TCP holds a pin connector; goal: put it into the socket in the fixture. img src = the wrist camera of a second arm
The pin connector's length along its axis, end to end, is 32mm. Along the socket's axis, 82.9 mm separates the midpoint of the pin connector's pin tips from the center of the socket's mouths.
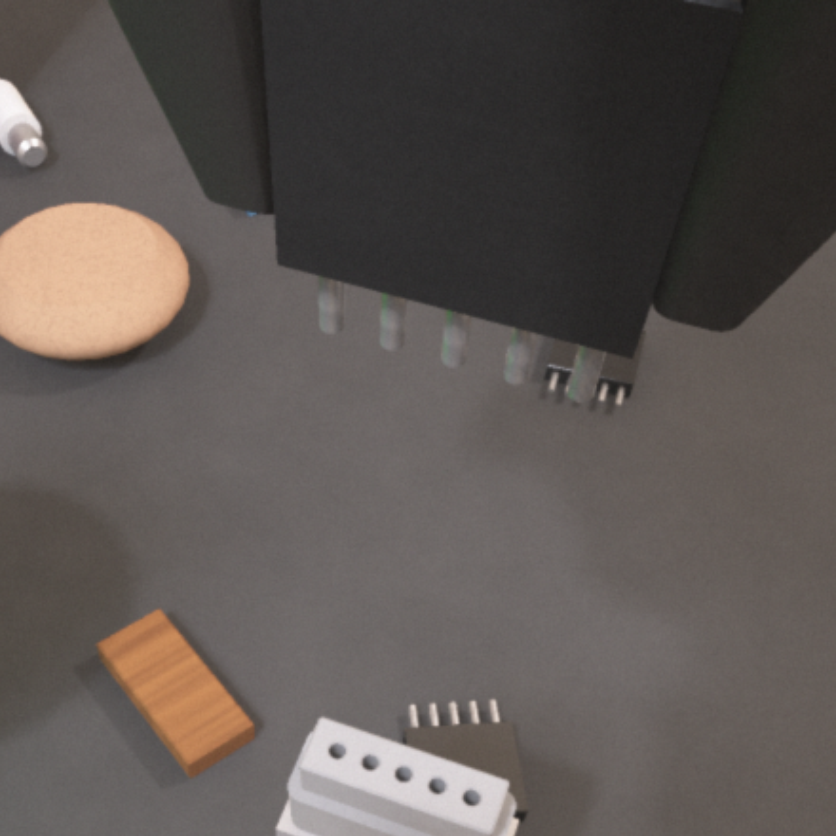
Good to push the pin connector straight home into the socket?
Yes. It's lined up and straight, so slide it straight in.
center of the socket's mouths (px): (403, 773)
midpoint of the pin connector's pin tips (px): (453, 357)
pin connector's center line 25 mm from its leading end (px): (491, 50)
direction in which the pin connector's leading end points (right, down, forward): [0.02, 0.46, 0.89]
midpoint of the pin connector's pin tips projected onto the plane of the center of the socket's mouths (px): (402, 774)
